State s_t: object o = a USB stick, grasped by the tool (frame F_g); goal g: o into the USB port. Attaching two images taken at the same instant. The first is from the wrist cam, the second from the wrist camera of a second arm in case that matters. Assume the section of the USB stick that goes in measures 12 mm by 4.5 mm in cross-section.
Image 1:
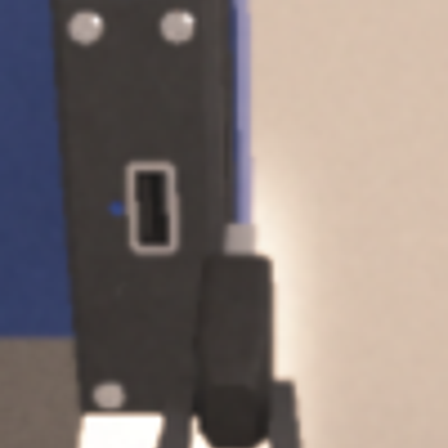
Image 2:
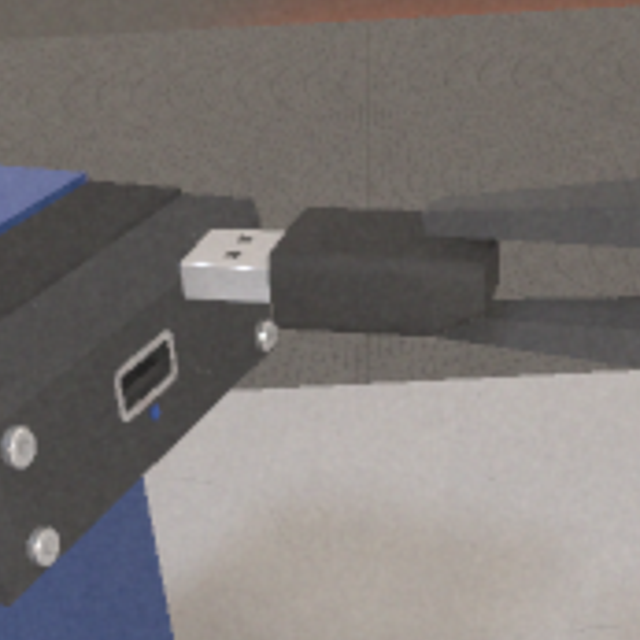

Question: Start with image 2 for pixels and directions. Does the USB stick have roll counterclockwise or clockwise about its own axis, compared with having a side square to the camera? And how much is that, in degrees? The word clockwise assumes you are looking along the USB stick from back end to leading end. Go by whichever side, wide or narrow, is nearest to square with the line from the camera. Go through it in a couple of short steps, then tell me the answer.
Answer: Across its leading end, its midline runs from (195, 245) to (200, 280)
Square to the camera, that would run from (197, 243) to (197, 281)
So it's rolled about 22° counterclockwise
Final answer: counterclockwise, 22 degrees
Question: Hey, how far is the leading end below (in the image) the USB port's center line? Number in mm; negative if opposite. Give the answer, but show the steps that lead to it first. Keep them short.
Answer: Leading end at (197, 262), USB port at (146, 375)
Gap along the axis ≈ 7.0 mm
Pushed straight in, it lands at (148, 257)
Its miss has a component of 117.2 px up in the image
Scale that way ≈ 8.04 px/mm
Offset = 117.2 / 8.04 = 14.6 mm
Final answer: -14.6
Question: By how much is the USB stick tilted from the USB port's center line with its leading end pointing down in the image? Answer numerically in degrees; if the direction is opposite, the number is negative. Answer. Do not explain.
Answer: 4
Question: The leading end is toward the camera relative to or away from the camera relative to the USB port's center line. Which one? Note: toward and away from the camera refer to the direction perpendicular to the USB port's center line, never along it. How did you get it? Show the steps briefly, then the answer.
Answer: Image 2: leading end at (197, 262), USB port at (146, 375)
Image 1: leading end at (243, 257), USB port at (152, 208)
Let g be the gap along the axis, d the offset away from image 2's camera, and s the offset downward in image 2
s ≈ -14.6 mm
In image 2 it looks 4.8 mm out along the axis: 0.86 g + 0.5 d + 0.02 s = 4.8
In image 1 it looks 3.6 mm out along the axis: 0.41 g + 0.9 d - 0.16 s = 3.6
Solving: g = 6.9 mm, d = -1.8 mm
Final answer: toward
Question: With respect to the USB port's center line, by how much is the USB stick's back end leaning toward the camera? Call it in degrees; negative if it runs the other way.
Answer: -7
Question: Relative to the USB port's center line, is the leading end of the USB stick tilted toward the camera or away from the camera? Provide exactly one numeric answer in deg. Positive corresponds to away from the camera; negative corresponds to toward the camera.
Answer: -7
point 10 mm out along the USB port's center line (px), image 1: (145, 235)
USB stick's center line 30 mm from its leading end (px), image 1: (233, 386)
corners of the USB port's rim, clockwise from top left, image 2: (118, 378), (167, 337), (173, 372), (125, 414)
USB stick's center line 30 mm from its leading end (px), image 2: (434, 273)
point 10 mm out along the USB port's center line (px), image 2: (215, 384)
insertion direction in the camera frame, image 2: [-0.93, -0.18, 0.31]
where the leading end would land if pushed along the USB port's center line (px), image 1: (245, 238)
